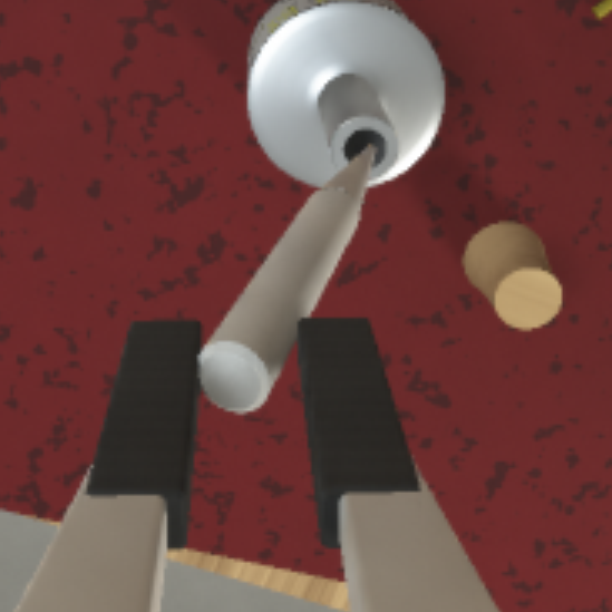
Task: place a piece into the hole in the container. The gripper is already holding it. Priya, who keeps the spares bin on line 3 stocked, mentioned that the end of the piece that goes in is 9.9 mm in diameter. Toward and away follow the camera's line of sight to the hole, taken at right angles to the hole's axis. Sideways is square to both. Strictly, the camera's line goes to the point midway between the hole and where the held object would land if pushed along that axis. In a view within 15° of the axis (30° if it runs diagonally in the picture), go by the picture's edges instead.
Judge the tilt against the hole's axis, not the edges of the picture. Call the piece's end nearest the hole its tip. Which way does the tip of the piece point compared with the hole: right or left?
Right
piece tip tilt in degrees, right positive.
17
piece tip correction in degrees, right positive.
-17
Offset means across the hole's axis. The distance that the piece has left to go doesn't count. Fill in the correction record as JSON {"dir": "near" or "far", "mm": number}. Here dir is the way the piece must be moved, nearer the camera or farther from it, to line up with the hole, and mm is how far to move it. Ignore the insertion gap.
{"dir": "far", "mm": 4.1}
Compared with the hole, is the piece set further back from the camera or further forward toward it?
Further forward
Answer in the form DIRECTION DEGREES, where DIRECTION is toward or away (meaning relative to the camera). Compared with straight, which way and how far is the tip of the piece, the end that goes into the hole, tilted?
away 8
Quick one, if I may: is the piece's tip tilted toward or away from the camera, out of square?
Away
